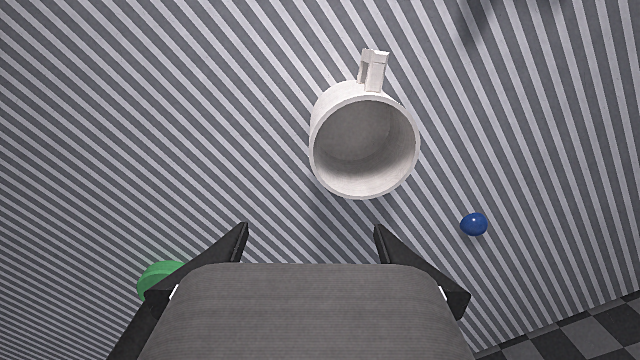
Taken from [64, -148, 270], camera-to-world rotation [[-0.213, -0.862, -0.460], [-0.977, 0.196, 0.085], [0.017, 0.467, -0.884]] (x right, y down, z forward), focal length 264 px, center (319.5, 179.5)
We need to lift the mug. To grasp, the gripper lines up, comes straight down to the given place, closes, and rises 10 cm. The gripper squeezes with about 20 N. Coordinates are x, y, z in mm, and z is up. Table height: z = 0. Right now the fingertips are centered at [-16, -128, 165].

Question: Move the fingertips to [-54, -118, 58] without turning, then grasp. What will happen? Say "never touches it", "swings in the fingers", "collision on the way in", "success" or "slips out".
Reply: collision on the way in
